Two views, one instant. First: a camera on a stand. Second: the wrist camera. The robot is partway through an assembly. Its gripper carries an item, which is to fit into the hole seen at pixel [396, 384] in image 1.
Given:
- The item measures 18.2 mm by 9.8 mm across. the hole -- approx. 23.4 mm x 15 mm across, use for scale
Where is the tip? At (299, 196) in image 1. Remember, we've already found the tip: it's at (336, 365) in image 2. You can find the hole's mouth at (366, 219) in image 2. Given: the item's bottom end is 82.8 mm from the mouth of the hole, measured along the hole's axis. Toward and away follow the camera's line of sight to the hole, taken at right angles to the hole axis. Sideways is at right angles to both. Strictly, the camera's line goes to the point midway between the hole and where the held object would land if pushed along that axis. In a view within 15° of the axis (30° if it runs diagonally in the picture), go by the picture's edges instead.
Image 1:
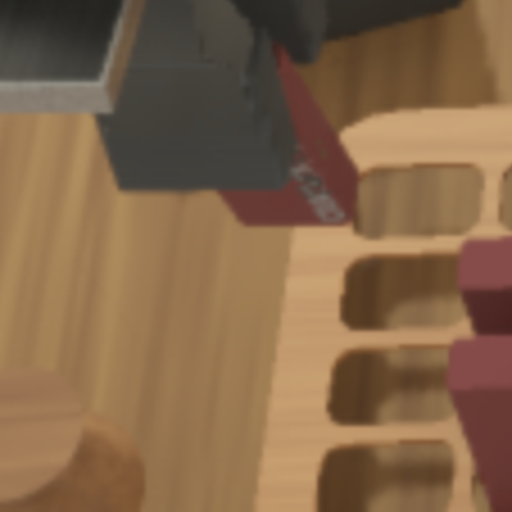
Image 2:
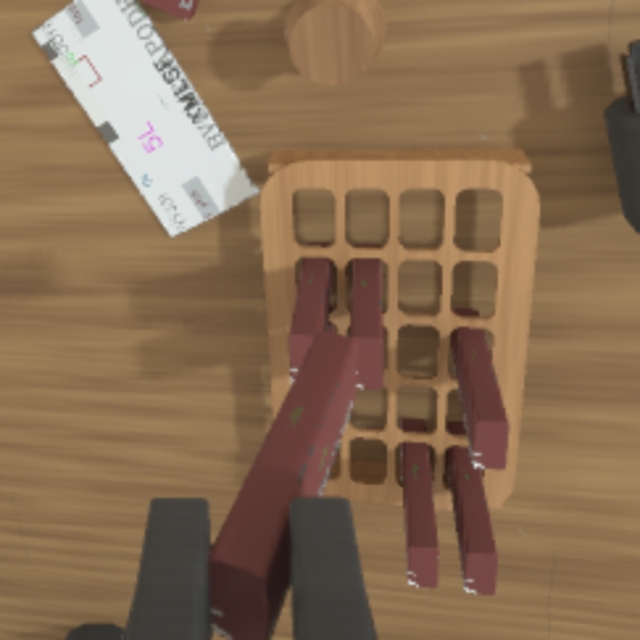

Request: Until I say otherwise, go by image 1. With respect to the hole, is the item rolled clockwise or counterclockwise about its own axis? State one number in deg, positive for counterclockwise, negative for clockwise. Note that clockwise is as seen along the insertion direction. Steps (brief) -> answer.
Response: Across its tip, its midline runs from (240, 196) to (357, 196)
Matched to the hole, that would run from (240, 198) to (358, 193)
So it's rolled about 2° clockwise
Answer: -2
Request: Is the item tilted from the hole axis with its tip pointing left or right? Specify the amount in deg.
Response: right, 4 degrees
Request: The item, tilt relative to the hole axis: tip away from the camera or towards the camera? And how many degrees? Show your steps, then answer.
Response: Tip at (299, 196)
10 mm back along its center line: (287, 177)
If it were straight, that would be at (287, 165)
The difference has a component of 10.5 px towards the camera
At about 5.47 px/mm, that's 10.5 / 5.47 = 1.9 mm
Its tail end leans asin(1.9 / 10) = 11° that way, so its tip points away from the camera
Answer: away, 11 degrees
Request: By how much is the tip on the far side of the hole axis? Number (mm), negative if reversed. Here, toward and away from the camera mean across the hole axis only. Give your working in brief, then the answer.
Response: Image 1: tip at (299, 196), hole at (396, 384)
Image 2: tip at (336, 365), hole at (366, 219)
Let g be the gap along the axis, d the offset away from image 1's camera, and s the offset to the right in image 1
s ≈ -3.5 mm
In image 1 it looks 33.5 mm out along the axis: 0.46 g + 0.89 d = 33.5
In image 2 it looks 34.1 mm out along the axis: 0.42 g - 0.39 d + 0.82 s = 34.1
Solving: g = 83.1 mm, d = -5.3 mm
Answer: -5.3
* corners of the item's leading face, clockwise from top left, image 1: (244, 165), (361, 166), (354, 226), (236, 226)
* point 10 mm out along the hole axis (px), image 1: (387, 359)
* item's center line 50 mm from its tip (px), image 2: (262, 544)
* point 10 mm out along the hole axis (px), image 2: (366, 232)
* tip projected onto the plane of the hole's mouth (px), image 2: (347, 217)
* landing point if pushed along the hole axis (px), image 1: (387, 419)
